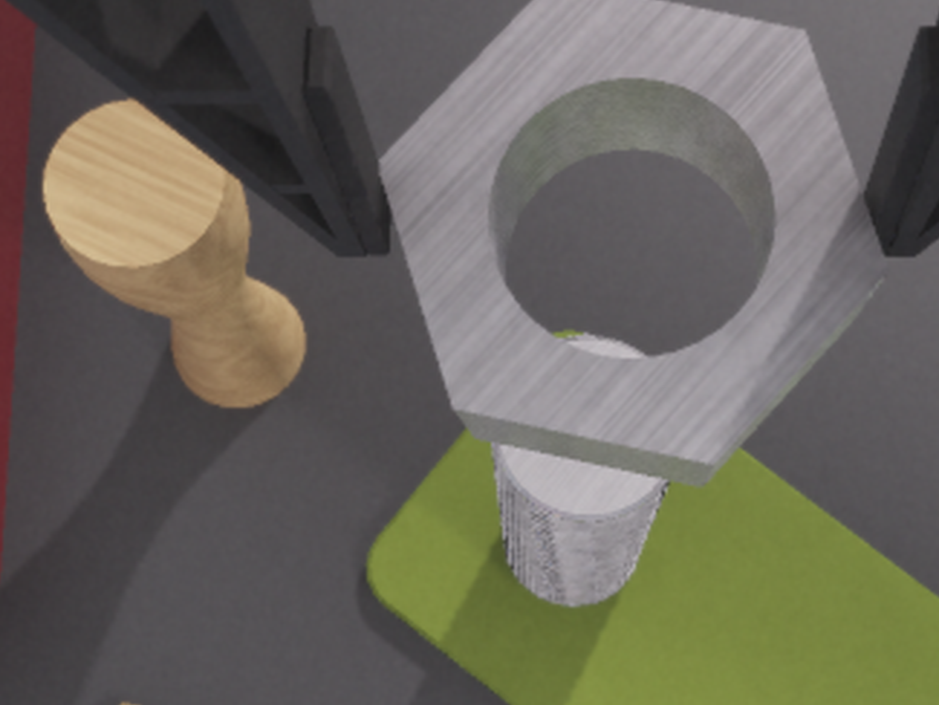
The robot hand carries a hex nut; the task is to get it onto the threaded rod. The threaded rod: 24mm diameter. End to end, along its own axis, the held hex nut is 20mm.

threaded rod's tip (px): [588, 426]
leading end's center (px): [631, 271]
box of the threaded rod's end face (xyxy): [498, 339, 678, 514]
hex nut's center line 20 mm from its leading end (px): [631, 217]
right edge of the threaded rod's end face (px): [678, 427]
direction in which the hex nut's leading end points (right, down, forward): [0.00, 0.13, 0.99]
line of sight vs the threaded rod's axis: 13.0°
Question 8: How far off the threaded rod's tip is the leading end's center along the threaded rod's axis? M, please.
Hard to tell from nearly end-on: probably 0.031 to 0.052 m. A side view would help.
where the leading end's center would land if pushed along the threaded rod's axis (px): [611, 378]
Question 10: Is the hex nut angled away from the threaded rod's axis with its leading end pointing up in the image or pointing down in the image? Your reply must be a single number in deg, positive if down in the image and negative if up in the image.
-5.3
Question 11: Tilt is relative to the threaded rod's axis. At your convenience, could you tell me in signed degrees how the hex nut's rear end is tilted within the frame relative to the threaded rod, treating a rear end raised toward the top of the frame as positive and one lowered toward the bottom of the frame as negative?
-5.3°
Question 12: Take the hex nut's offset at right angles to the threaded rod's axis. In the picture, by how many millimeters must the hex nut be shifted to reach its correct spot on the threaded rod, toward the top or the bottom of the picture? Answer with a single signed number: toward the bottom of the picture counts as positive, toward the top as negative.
+6 mm
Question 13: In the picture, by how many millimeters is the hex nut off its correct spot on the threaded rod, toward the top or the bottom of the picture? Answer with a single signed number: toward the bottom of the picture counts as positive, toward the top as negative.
-6 mm
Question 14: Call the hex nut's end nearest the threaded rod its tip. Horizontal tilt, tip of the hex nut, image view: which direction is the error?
Right
